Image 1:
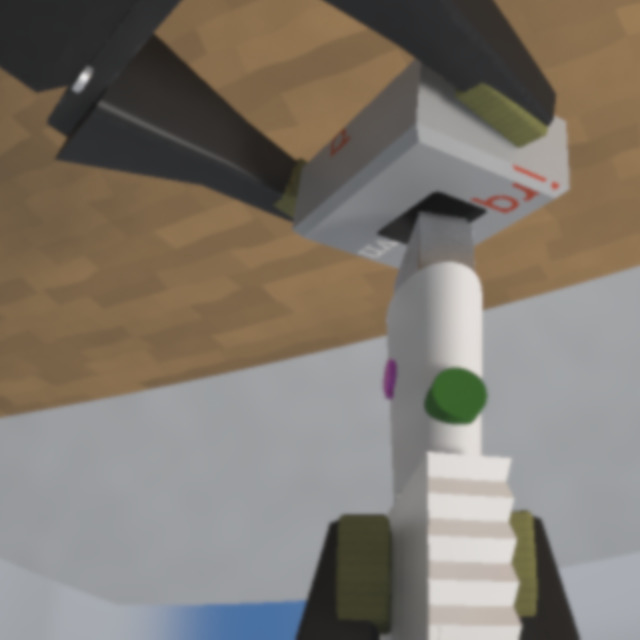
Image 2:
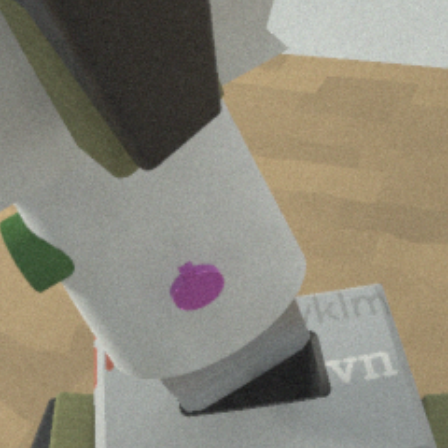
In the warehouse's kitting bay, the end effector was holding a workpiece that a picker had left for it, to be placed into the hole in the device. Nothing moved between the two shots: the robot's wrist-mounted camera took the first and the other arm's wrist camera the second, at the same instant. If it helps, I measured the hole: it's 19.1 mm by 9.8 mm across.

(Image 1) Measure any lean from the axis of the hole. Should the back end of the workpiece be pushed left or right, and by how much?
Left, 4°
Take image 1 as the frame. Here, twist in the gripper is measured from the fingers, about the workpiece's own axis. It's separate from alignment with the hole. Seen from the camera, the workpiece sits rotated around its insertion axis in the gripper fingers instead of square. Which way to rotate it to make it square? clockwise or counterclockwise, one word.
counterclockwise
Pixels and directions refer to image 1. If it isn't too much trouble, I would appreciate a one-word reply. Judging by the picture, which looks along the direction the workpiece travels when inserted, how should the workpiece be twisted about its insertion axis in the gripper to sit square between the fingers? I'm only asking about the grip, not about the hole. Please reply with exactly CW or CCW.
CCW
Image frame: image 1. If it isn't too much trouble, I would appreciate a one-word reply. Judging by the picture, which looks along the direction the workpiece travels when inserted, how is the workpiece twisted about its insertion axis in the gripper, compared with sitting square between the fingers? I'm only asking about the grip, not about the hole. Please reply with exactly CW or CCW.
CW
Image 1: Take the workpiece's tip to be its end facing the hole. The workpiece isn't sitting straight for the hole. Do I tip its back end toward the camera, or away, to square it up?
Away
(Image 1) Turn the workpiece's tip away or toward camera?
toward
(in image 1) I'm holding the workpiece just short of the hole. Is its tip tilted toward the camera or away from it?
Away from the camera.
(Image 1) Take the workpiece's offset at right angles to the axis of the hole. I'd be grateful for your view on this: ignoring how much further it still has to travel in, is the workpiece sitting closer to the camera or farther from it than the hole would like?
closer
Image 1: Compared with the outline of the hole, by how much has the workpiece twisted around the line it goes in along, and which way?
Anticlockwise, 20°.
